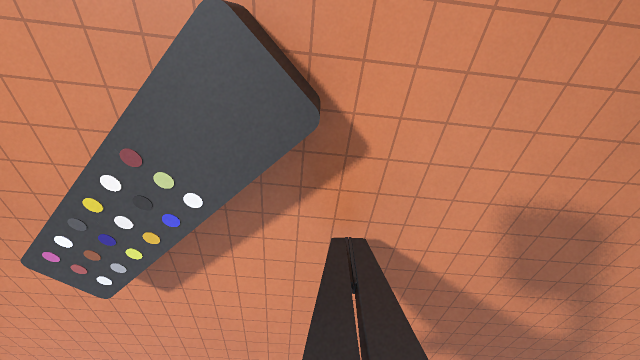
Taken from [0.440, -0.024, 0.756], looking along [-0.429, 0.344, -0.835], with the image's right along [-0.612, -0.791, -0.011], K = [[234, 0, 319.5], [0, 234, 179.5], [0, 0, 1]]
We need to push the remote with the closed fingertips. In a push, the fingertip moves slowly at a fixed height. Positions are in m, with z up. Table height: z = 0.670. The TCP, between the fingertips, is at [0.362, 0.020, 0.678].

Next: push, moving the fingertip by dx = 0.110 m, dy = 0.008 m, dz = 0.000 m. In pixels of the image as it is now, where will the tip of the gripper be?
[118, 52]

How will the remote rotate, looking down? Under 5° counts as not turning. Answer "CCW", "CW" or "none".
CCW
